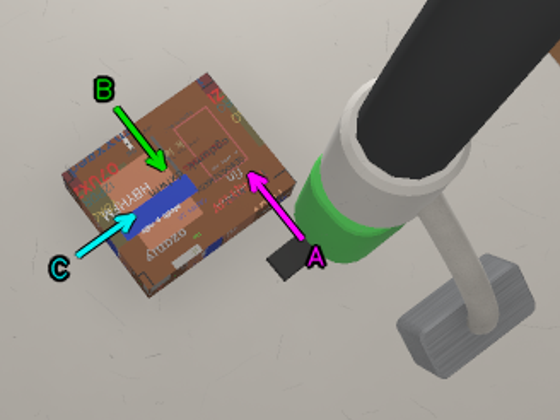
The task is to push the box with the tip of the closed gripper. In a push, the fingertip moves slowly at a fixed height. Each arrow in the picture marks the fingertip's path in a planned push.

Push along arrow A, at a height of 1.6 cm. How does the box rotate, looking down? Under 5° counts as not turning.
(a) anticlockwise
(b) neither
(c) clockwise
a

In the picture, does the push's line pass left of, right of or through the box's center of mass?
Right of it
